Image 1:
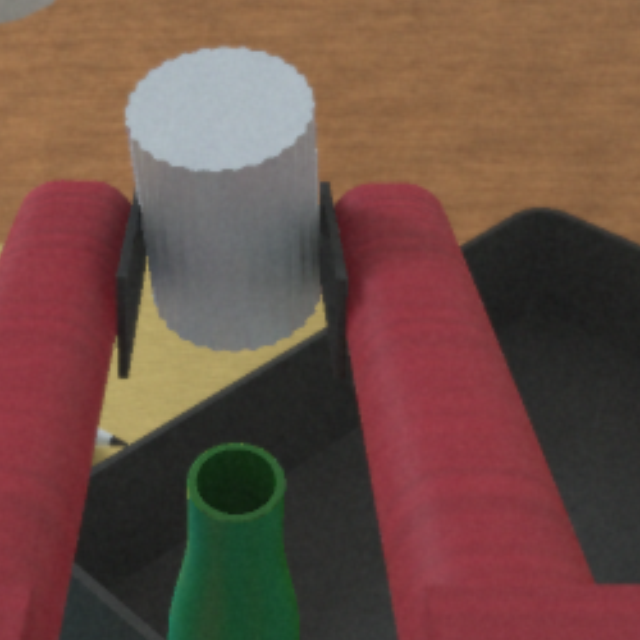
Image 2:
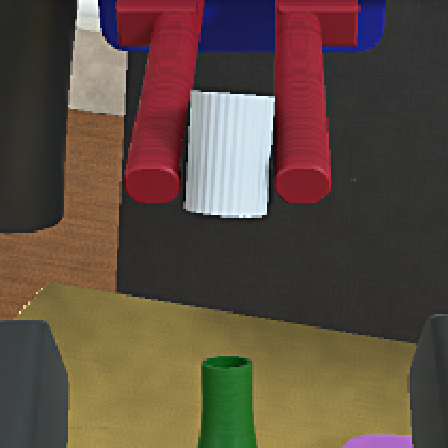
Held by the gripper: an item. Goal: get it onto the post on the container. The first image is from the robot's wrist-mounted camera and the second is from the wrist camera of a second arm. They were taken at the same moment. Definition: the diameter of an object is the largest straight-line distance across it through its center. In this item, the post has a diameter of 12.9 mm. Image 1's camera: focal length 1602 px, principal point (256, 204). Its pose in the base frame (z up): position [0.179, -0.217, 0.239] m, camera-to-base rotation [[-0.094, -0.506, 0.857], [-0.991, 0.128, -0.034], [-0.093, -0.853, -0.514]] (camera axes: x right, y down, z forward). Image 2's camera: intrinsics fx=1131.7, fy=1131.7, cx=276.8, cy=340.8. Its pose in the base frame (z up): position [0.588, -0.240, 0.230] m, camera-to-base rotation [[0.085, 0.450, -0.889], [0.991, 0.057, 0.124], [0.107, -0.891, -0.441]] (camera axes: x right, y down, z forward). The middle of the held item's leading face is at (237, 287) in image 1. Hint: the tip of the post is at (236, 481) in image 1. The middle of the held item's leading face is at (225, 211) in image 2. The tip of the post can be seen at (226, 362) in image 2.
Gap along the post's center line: 37.3 mm
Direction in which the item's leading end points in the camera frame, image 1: [0.06, 0.71, 0.70]
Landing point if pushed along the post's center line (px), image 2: (227, 362)
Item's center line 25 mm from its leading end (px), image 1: (221, 124)
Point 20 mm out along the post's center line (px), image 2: (225, 282)
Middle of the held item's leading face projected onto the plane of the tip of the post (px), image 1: (235, 480)
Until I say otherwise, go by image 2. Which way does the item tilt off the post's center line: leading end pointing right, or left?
Left
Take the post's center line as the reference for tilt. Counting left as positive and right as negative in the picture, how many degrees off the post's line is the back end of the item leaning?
-4°
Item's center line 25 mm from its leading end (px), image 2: (232, 105)
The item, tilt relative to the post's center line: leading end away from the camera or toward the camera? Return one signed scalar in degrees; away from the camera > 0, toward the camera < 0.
0
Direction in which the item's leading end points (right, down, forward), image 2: [-0.08, 0.97, 0.22]
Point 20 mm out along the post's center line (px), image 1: (237, 383)
